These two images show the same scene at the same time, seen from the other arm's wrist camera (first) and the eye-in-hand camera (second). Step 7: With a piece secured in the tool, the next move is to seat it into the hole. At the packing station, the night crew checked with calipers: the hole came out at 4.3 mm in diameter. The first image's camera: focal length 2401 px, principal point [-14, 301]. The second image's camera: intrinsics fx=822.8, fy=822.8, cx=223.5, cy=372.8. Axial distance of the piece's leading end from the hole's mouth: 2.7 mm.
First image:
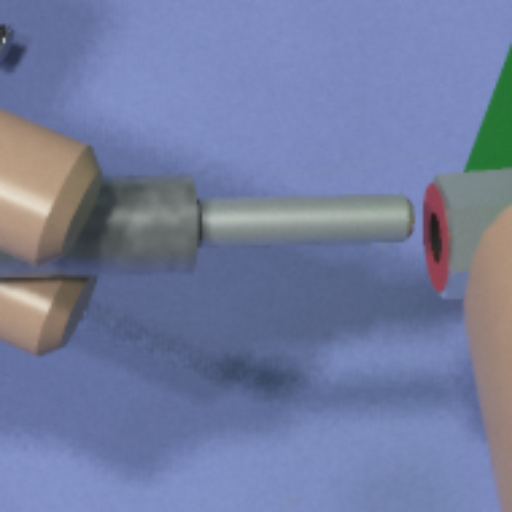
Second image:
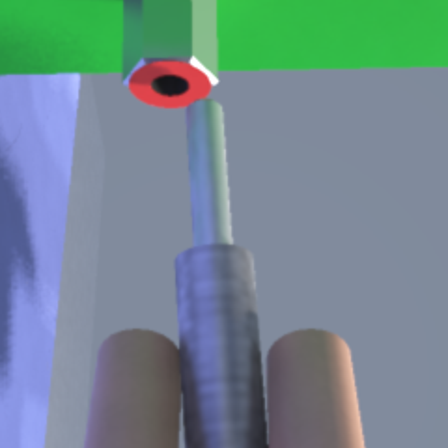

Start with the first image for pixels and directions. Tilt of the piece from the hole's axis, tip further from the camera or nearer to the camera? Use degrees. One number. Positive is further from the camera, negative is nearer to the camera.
1.3
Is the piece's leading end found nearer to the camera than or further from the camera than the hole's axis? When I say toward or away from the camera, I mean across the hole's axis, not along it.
nearer
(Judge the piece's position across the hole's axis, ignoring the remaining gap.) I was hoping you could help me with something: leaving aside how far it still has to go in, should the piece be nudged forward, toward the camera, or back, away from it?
back
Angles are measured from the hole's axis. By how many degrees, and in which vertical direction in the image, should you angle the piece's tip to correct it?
3.1° up
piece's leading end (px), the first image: [410, 217]
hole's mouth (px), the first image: [435, 237]
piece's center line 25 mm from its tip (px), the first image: [104, 225]
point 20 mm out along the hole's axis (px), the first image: [195, 256]
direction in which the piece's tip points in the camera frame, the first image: [1.00, -0.03, 0.06]
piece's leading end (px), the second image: [203, 105]
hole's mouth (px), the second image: [170, 85]
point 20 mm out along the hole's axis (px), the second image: [171, 258]
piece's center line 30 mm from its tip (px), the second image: [221, 372]
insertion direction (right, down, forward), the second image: [-0.02, -0.97, 0.22]
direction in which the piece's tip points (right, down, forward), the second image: [-0.07, -0.96, 0.26]
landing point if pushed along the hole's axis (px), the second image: [203, 83]
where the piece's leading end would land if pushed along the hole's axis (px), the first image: [442, 215]
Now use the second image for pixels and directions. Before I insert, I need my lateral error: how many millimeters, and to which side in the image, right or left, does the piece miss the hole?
3.6 mm, right
